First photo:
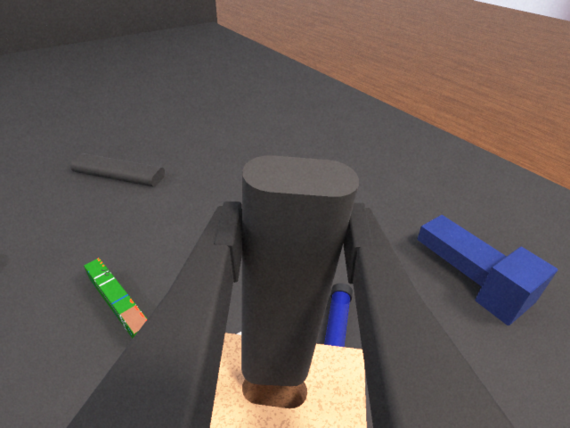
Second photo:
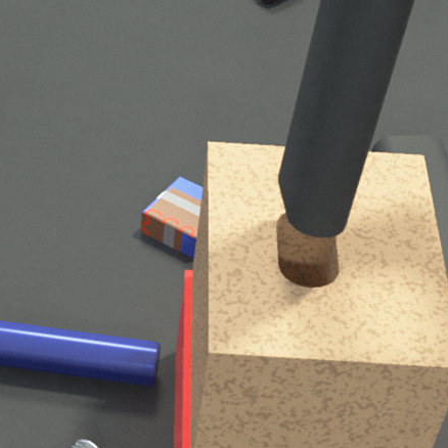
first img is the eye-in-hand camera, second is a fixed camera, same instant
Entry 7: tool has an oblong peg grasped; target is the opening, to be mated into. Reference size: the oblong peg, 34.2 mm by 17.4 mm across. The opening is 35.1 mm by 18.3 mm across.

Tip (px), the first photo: (275, 368)
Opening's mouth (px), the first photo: (274, 389)
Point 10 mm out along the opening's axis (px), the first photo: (274, 379)
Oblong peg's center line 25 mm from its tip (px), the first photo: (278, 343)
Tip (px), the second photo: (311, 200)
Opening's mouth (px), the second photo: (307, 246)
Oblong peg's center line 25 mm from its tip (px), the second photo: (331, 128)
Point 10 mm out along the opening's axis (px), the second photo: (312, 222)
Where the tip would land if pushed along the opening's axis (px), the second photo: (301, 246)
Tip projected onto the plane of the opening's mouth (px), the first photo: (274, 385)
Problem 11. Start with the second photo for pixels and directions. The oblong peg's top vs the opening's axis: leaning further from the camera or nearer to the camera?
Further
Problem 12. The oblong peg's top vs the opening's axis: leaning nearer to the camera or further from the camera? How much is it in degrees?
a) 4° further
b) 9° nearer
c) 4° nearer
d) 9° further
a
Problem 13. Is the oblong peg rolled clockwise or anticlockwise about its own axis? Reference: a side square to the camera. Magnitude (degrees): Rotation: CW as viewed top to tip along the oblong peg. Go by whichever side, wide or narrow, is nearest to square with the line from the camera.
19° anticlockwise
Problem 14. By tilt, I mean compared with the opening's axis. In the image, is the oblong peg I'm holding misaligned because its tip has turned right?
No
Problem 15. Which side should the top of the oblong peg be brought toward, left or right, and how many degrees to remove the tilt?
Left, 2°
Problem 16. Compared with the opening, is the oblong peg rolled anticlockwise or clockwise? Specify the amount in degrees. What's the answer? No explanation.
6° anticlockwise
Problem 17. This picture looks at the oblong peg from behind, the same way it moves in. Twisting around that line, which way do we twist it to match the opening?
Clockwise.
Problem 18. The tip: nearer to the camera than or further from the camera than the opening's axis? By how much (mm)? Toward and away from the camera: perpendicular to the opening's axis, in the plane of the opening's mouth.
0.4 mm nearer
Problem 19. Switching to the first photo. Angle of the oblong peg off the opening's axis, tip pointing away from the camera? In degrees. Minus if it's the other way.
4
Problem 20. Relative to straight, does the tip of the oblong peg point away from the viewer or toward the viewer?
away
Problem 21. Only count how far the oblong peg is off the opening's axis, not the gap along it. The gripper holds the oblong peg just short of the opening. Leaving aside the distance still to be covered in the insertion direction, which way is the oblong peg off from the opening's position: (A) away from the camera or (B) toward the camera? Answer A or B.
A
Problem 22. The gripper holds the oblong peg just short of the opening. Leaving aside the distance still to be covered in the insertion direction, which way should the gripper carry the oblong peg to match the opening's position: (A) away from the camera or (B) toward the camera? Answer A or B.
B
